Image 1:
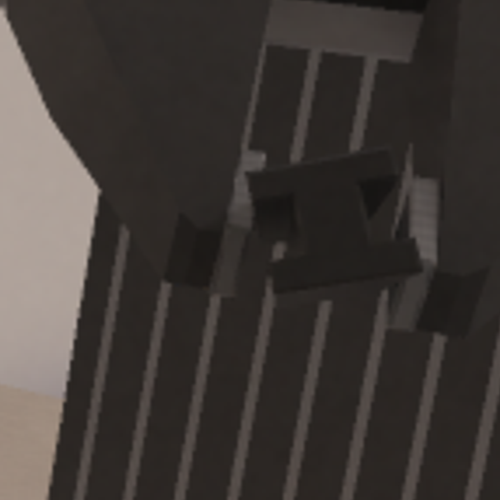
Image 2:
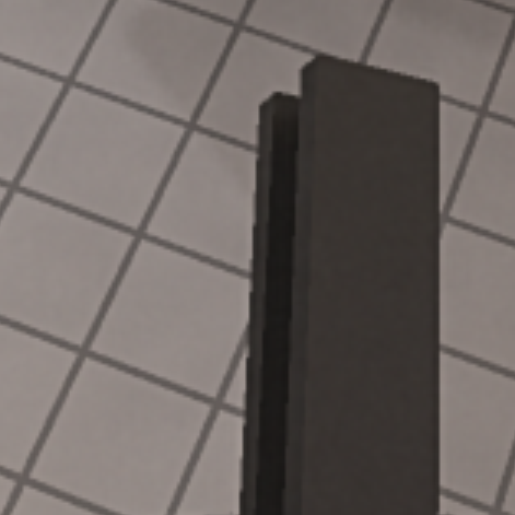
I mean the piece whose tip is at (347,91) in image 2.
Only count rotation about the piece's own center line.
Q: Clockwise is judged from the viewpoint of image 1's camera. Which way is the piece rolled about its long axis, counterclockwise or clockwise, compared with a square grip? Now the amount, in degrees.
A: counterclockwise, 23°
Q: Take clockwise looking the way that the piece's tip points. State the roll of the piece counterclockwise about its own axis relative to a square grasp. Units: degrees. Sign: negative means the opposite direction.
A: -23
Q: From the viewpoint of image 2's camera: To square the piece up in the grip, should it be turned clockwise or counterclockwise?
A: counterclockwise
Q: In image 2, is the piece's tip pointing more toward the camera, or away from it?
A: away
